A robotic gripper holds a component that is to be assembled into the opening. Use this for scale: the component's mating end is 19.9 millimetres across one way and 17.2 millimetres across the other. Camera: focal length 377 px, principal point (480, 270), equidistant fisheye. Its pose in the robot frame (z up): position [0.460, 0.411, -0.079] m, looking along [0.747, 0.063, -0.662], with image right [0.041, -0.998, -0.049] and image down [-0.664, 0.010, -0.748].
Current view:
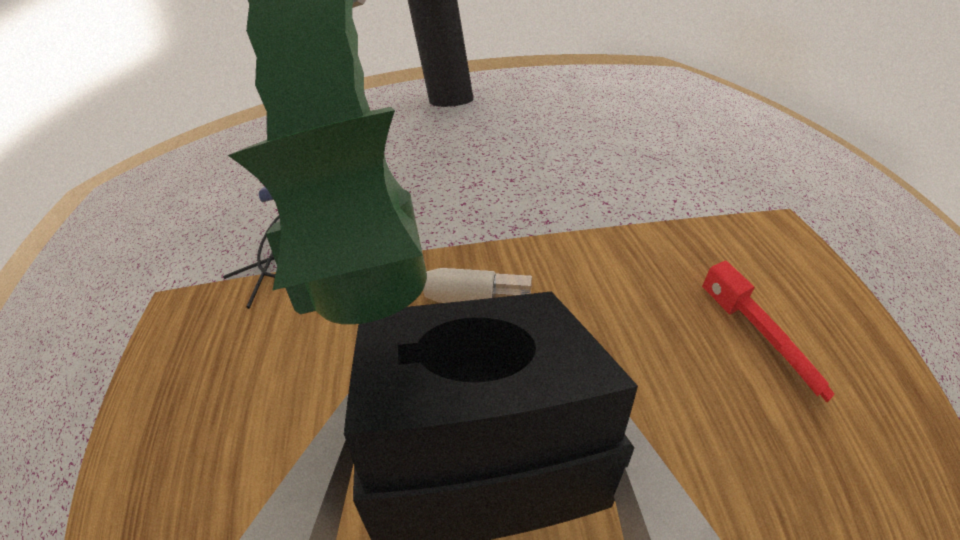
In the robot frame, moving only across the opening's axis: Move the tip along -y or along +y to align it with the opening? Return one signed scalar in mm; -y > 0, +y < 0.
15
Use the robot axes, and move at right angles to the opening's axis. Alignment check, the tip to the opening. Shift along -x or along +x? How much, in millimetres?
+x, 1 mm
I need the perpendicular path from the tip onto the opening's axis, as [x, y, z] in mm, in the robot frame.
[1.1, -15.0, -0.6]
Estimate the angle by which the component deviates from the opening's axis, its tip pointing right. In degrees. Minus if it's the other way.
7.3
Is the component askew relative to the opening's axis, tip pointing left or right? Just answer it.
Right
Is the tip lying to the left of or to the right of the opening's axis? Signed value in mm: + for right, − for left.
-15
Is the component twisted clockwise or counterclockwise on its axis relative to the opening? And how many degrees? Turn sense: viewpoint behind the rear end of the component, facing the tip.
Counterclockwise, 1.6°
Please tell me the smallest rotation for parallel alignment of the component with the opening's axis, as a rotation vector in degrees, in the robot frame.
[5, 7, -2]
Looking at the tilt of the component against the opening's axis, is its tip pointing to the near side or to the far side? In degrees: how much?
Far side, 5.6°
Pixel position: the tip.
(370, 291)
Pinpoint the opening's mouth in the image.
(475, 345)
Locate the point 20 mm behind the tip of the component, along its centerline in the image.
(335, 155)
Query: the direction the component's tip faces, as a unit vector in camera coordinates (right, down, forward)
[0.12, 0.88, 0.46]
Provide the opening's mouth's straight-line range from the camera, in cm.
5.8 cm
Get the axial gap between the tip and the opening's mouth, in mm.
9 mm
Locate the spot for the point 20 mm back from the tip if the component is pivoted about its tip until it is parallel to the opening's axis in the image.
(356, 151)
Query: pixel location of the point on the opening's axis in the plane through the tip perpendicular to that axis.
(474, 289)
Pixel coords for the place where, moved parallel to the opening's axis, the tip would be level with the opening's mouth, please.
(379, 346)
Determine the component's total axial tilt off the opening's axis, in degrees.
9.2°
